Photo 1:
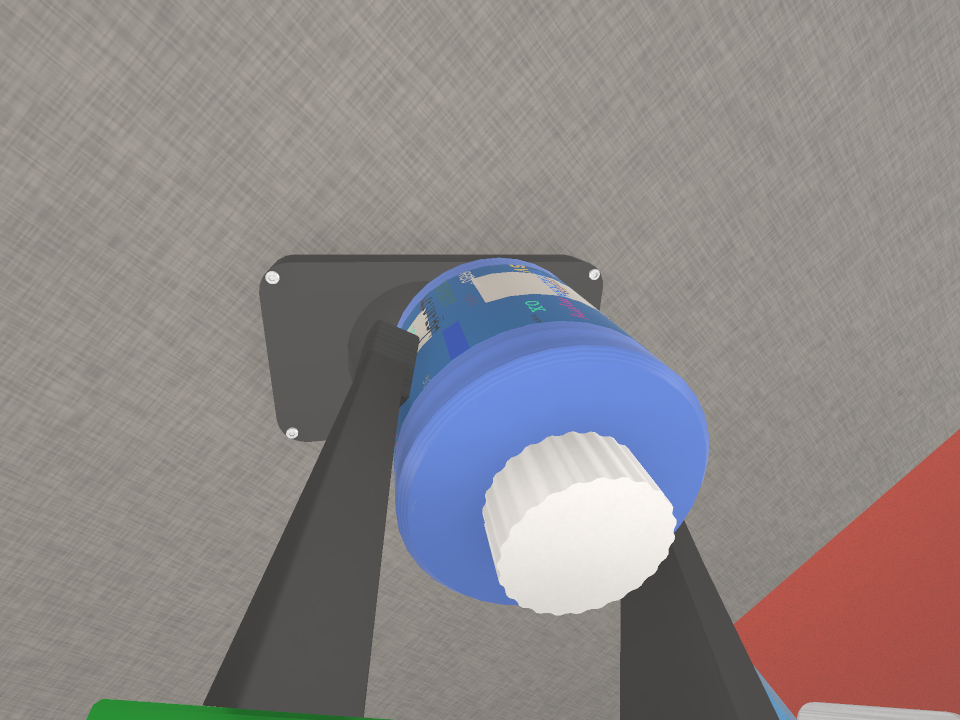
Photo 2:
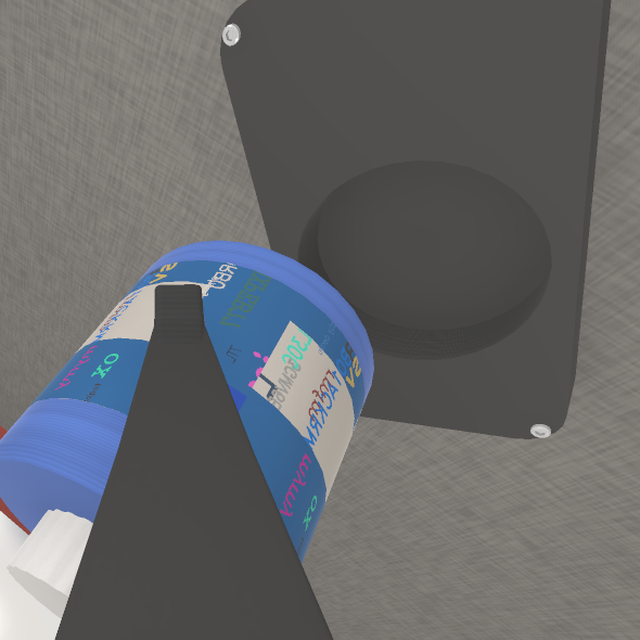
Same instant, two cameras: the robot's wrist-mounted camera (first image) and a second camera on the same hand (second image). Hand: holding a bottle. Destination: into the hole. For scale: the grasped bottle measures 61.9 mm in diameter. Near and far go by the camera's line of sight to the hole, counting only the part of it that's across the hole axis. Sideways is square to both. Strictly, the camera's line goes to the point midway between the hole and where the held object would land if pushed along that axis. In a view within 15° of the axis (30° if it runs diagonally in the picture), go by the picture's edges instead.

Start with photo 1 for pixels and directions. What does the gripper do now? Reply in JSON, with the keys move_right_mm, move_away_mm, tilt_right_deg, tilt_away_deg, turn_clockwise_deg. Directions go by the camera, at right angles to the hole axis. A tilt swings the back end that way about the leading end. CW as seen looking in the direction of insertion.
{"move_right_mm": -21.4, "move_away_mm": 12.7, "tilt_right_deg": 4, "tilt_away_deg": -2, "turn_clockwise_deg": 0}
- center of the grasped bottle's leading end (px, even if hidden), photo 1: (491, 354)
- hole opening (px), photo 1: (425, 355)
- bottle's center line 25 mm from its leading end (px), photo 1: (511, 394)
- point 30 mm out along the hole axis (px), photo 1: (436, 385)
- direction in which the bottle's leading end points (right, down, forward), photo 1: [-0.18, -0.43, 0.88]
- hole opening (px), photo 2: (405, 273)
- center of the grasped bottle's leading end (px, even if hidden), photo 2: (244, 343)
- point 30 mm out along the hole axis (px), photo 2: (370, 333)
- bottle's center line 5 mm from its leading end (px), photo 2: (236, 356)
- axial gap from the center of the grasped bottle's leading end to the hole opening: 54 mm
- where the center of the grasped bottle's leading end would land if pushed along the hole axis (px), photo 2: (326, 239)
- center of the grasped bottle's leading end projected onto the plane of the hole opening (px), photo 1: (456, 307)

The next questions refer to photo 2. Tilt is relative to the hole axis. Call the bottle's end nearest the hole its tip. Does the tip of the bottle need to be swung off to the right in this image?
Yes.

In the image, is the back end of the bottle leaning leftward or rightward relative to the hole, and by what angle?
Rightward, 5°
